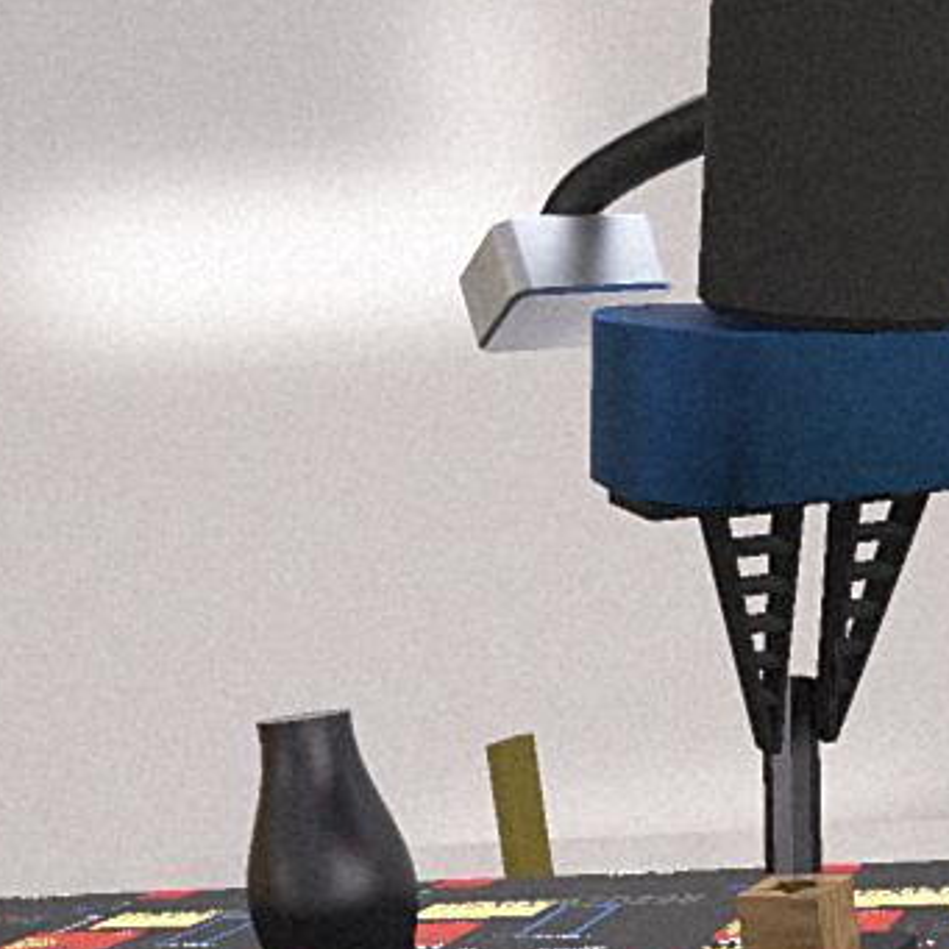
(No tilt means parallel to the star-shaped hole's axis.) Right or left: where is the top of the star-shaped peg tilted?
right
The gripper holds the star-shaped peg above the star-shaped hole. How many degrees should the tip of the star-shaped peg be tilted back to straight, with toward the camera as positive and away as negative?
-11°
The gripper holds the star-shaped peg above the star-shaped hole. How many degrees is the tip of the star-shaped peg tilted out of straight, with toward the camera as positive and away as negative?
+11°
